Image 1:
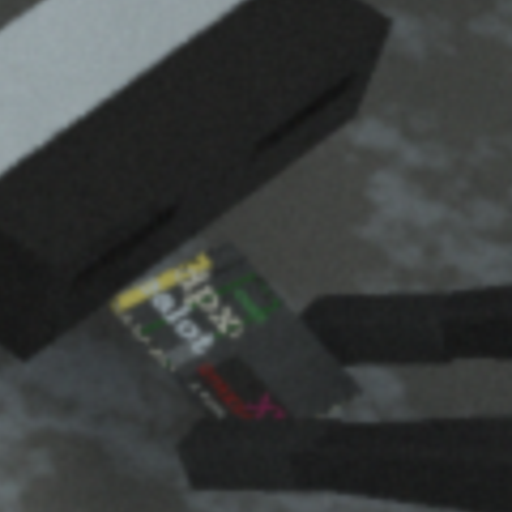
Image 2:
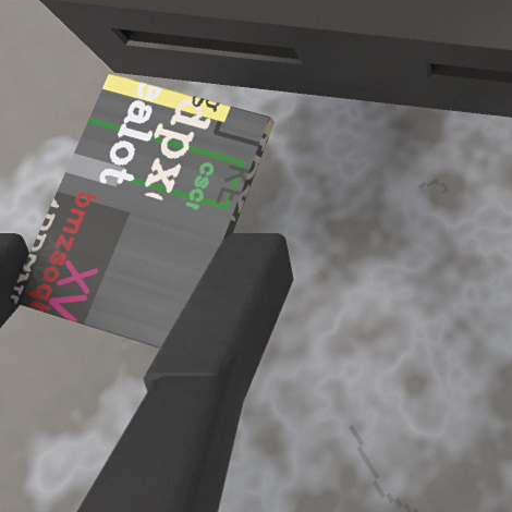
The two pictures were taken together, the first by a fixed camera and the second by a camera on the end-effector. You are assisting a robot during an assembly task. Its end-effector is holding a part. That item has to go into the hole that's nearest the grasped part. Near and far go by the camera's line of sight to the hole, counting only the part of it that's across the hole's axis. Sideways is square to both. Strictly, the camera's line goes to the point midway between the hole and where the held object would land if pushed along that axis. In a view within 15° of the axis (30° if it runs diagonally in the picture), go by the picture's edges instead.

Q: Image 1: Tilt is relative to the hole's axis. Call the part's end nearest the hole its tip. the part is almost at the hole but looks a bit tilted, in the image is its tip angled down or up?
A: its tip is angled up.

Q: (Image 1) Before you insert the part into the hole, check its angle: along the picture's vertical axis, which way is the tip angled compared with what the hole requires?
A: Up
